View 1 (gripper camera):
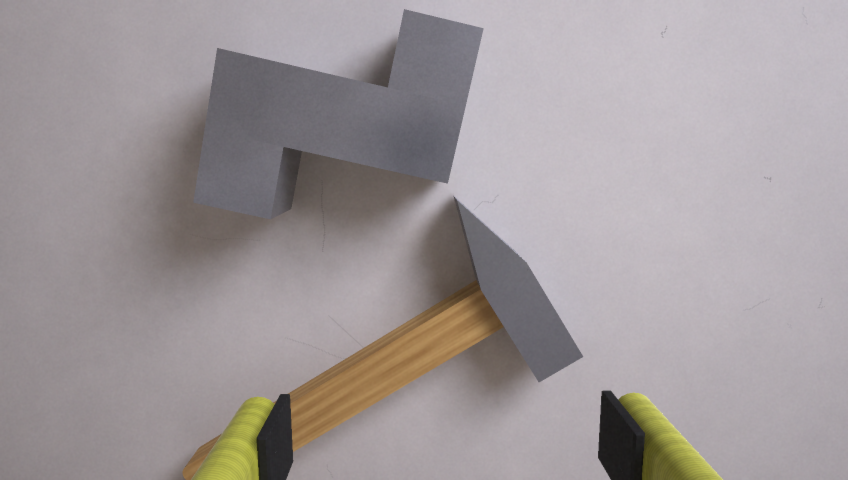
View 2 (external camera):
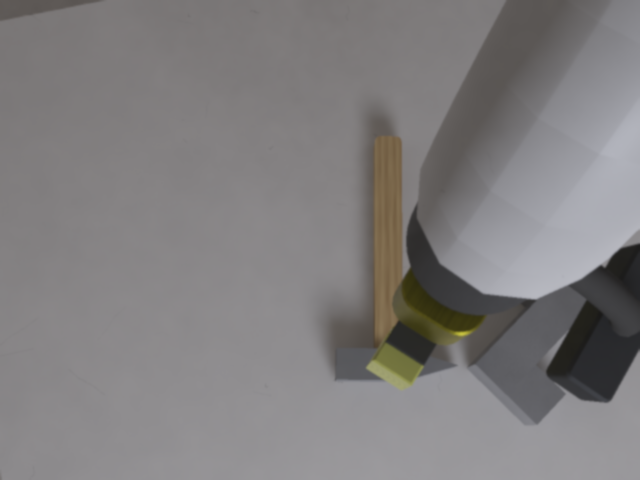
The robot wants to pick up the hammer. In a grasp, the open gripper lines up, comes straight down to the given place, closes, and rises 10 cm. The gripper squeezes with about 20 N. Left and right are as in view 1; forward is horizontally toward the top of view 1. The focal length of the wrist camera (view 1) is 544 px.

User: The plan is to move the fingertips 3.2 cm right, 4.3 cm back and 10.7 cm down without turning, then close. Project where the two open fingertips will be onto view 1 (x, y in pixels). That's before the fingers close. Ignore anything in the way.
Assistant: (421, 394) and (584, 392)

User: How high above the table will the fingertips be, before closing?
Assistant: 0.9 cm

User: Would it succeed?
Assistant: No

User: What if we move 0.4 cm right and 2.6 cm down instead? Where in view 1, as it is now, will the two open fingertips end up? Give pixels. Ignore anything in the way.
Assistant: (325, 380) and (580, 377)
